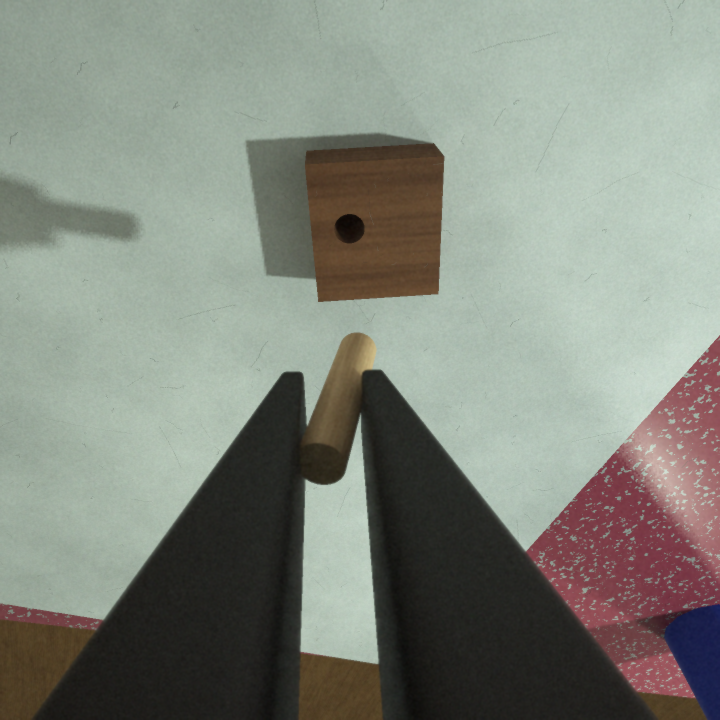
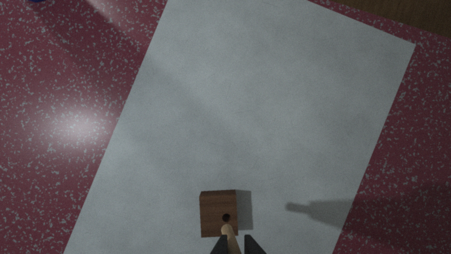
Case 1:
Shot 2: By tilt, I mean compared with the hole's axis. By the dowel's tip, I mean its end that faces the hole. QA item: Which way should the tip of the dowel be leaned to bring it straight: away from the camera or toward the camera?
The tip should be leaned 6° away from the camera.
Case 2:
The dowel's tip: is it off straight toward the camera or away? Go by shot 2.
Toward, by 6°.
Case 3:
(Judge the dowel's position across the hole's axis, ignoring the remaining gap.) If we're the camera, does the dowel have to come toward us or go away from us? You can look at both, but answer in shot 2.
away from us
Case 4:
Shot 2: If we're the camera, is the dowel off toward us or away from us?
toward us
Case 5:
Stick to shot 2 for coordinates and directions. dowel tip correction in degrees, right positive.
11
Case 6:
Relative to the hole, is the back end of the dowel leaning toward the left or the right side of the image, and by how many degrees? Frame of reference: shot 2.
Toward the right side, 11 degrees
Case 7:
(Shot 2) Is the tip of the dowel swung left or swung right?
It's swung left.
